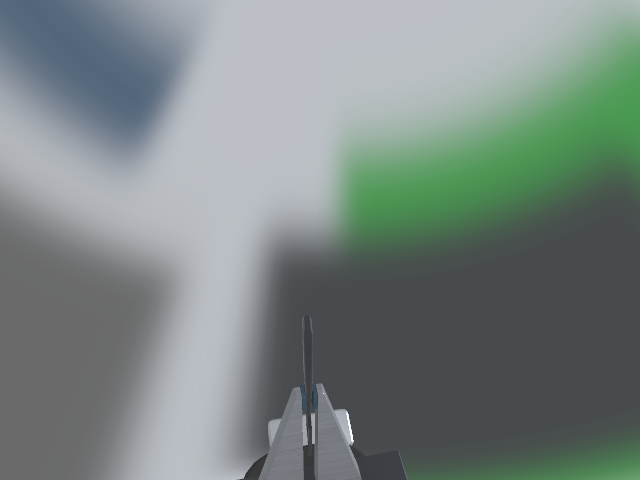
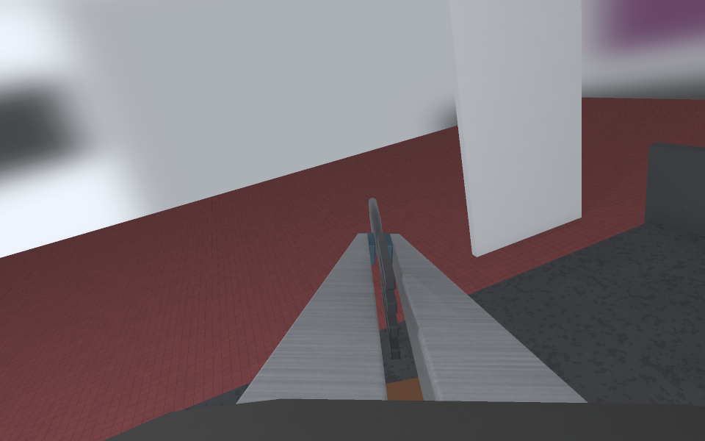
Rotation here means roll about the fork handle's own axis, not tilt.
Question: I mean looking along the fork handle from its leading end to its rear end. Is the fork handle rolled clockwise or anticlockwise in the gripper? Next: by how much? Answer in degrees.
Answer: clockwise, 5 degrees
